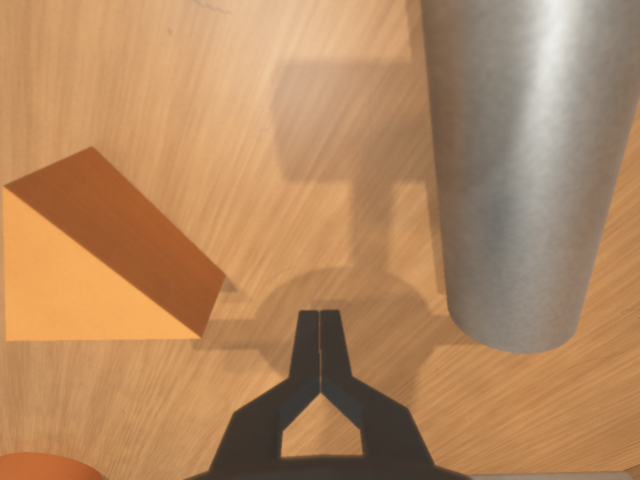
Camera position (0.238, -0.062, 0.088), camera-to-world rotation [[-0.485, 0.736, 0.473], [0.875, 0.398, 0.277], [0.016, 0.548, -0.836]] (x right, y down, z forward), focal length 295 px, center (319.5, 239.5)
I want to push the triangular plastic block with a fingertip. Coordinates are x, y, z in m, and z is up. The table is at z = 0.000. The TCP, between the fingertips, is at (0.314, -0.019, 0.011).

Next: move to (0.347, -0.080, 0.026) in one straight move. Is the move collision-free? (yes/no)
yes

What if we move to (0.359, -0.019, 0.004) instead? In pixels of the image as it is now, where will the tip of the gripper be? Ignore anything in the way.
(272, 366)

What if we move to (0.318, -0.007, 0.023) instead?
(340, 361)
